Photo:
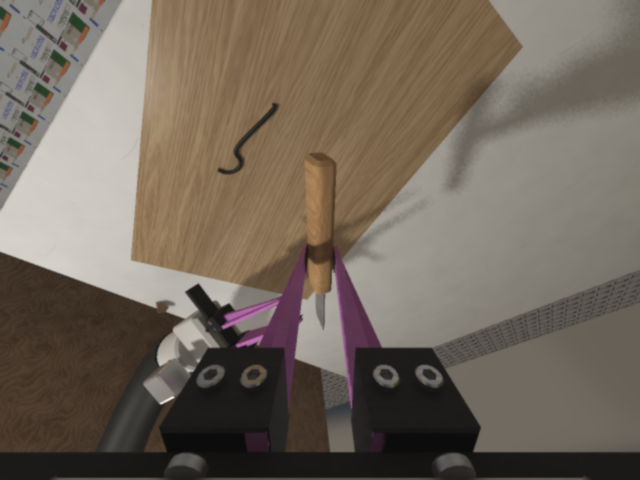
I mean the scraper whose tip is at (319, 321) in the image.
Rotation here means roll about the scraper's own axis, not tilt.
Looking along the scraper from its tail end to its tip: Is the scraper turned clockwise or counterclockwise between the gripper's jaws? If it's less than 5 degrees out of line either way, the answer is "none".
counterclockwise
